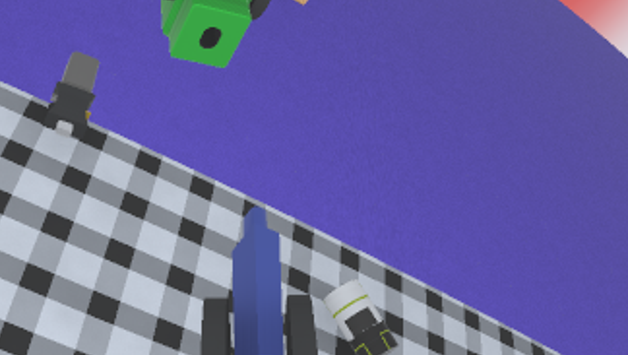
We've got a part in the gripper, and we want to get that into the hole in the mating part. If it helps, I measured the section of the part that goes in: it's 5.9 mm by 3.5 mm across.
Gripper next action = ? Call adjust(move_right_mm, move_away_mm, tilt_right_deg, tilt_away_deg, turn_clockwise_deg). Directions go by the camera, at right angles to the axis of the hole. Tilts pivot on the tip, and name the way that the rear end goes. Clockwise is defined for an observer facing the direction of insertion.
adjust(-3.8, -1.6, 5, 11, -7)
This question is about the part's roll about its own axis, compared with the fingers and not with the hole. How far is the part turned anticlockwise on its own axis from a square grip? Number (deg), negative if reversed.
-31.4
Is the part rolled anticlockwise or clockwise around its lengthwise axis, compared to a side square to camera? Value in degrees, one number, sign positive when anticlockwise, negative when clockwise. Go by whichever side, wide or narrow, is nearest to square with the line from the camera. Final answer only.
-31.4
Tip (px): (254, 216)
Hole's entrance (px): (210, 38)
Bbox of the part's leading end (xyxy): [242, 206, 266, 226]
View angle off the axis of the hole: 40.4°
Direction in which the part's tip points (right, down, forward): [-0.03, -0.77, 0.64]
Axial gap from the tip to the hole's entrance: 53 mm
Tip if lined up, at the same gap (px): (235, 214)
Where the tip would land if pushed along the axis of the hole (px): (226, 40)
